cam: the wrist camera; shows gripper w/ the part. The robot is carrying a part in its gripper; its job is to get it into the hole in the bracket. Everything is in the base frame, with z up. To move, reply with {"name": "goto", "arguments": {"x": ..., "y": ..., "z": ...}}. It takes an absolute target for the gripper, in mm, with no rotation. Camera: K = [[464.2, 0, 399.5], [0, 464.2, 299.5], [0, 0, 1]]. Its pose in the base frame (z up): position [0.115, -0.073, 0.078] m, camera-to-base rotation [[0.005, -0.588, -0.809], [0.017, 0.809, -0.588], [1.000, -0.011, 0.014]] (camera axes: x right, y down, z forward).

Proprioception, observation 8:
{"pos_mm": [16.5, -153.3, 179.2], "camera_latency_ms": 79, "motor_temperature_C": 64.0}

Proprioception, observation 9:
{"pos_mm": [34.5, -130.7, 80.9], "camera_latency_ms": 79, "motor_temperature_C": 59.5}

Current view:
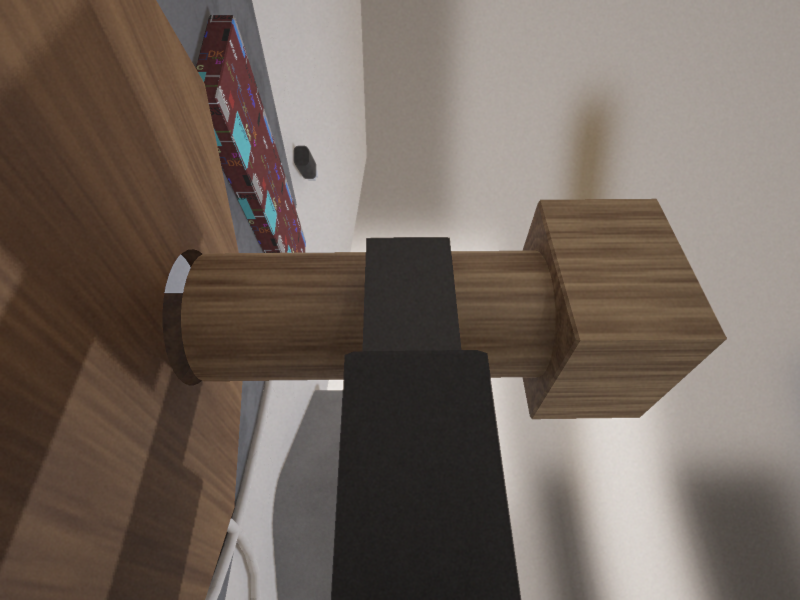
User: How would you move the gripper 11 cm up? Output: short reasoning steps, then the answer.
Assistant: Now at [34.5, -130.7, 80.9]
Move by [0.0, 0.0, 110.0]
x: 34.5 + 0.0 = 34.5
y: -130.7 + 0.0 = -130.7
z: 80.9 + 110.0 = 190.9
=> {"name": "goto", "arguments": {"x": 34.5, "y": -130.7, "z": 190.9}}
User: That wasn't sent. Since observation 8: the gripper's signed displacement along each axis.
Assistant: [18.0, 22.6, -98.3]
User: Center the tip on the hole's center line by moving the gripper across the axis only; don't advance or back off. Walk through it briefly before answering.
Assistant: Now at [34.5, -130.7, 80.9]
Move by [-0.1, -0.1, 0.0]
x: 34.5 - 0.1 = 34.4
y: -130.7 - 0.1 = -130.8
z: 80.9 + 0.0 = 80.9
=> {"name": "goto", "arguments": {"x": 34.4, "y": -130.8, "z": 80.9}}
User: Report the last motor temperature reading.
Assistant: 59.5 C
